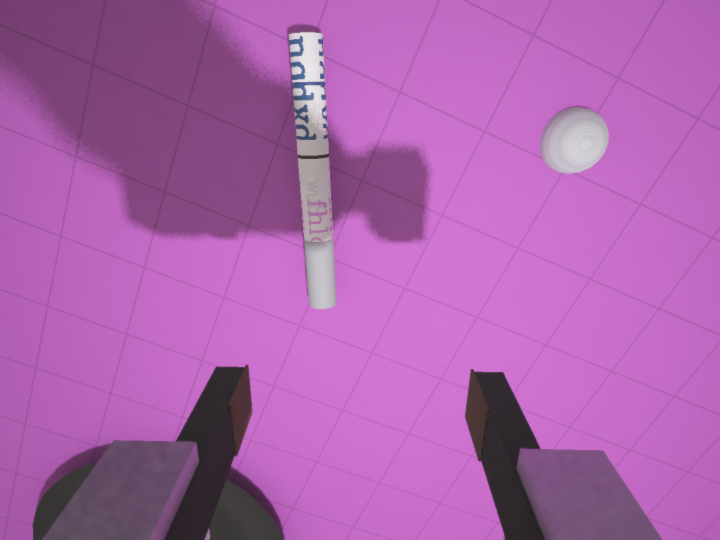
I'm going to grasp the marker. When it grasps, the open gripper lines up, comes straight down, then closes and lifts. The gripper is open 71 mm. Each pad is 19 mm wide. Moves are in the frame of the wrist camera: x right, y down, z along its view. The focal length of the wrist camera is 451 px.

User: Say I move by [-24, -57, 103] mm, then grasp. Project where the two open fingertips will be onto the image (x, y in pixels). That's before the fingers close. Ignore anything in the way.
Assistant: [251, 237] and [379, 239]

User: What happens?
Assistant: It's held firmly, and lifts cleanly.

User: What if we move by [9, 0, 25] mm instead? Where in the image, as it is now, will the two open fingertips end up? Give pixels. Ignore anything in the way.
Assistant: [289, 371] and [474, 375]

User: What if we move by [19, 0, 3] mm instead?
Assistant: [308, 386] and [520, 390]

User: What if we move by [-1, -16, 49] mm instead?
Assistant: [275, 322] and [437, 325]

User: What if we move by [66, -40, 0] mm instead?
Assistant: [452, 265] and [669, 270]

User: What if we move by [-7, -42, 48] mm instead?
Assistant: [260, 262] and [424, 266]

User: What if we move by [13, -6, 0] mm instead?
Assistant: [290, 369] and [507, 373]

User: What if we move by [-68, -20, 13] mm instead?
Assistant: [70, 324] and [268, 328]
